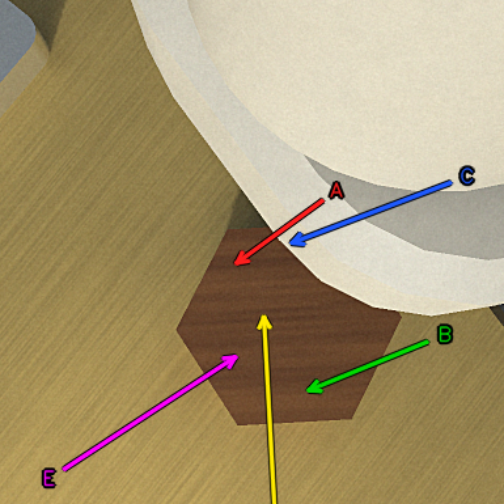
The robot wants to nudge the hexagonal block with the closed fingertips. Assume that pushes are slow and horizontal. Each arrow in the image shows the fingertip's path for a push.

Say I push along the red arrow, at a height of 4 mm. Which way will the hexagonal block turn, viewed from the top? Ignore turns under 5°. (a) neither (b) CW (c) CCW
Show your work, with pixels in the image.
The push goes from [322, 200] to [236, 262].
In the image, it goes mostly left.
The center of mass is at [285, 326].
The push's line passes above the center of mass.
Pushing left, above the center of mass, turns it counterclockwise.
Answer: c
